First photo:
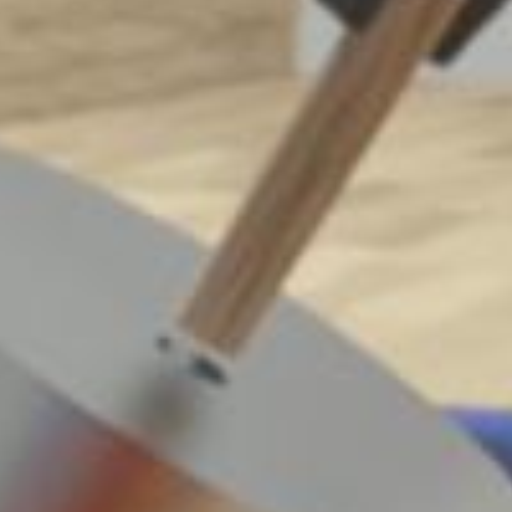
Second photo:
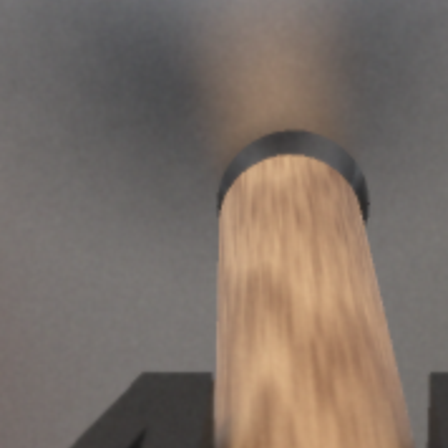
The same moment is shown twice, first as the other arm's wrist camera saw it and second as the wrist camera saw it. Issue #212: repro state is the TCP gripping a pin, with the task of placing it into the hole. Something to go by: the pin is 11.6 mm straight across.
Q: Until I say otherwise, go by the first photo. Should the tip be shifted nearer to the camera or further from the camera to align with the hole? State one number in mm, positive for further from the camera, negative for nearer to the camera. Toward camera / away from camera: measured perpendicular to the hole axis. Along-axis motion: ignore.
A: 0.5

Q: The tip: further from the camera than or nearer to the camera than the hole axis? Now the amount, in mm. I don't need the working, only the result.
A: 0.5 mm nearer

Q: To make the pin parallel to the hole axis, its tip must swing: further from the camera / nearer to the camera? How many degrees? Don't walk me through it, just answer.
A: 0 deg

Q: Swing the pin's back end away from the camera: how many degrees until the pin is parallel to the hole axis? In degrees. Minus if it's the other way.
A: 0
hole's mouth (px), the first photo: [192, 360]
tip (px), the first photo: [207, 335]
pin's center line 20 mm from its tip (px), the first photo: [282, 211]
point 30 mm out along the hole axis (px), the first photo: [306, 173]
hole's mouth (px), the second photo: [293, 205]
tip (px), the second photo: [290, 225]
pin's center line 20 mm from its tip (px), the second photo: [300, 315]
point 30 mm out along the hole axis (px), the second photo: [308, 343]
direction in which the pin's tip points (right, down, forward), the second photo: [-0.06, -0.45, 0.89]
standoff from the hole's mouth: 4.3 mm
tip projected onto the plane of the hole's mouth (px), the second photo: [289, 209]
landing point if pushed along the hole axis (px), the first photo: [191, 361]

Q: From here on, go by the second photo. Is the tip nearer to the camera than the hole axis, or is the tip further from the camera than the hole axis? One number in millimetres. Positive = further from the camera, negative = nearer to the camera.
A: 0.3
